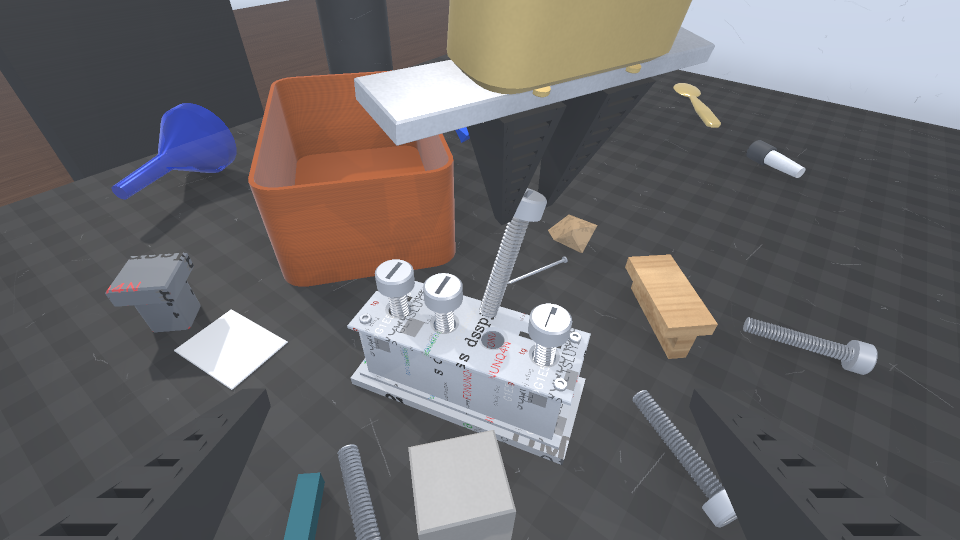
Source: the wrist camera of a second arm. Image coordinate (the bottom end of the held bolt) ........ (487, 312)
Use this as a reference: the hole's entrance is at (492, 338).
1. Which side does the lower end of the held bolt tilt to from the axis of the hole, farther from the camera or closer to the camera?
Closer

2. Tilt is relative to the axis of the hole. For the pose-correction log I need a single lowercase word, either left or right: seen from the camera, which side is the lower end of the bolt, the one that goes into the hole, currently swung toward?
left

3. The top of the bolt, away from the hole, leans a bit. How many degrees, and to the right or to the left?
14° to the right

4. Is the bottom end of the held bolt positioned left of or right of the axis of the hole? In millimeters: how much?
2.6 mm left

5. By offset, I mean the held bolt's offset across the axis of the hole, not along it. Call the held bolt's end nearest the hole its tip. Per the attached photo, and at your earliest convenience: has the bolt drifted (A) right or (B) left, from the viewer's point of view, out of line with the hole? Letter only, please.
B

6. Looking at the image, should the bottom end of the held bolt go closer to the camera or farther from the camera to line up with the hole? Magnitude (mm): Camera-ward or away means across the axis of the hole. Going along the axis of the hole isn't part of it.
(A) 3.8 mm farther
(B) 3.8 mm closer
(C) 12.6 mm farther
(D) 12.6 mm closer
D
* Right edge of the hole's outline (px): (504, 338)
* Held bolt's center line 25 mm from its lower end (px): (505, 261)
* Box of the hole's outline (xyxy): [481, 329, 504, 347]
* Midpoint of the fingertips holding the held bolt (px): (524, 211)
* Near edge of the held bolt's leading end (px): (487, 317)
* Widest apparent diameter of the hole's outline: 23 px
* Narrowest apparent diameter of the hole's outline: 18 px
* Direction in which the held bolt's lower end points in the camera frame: [-0.26, 0.85, 0.46]
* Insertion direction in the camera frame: [-0.02, 0.75, 0.66]
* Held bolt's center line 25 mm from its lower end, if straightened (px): (489, 267)
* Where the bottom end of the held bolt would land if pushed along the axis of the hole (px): (487, 314)
